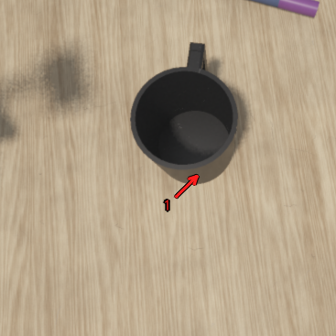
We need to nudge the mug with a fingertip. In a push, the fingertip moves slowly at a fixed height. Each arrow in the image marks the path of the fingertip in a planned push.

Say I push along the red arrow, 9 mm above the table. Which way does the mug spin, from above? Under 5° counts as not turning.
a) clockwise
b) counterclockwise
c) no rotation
b
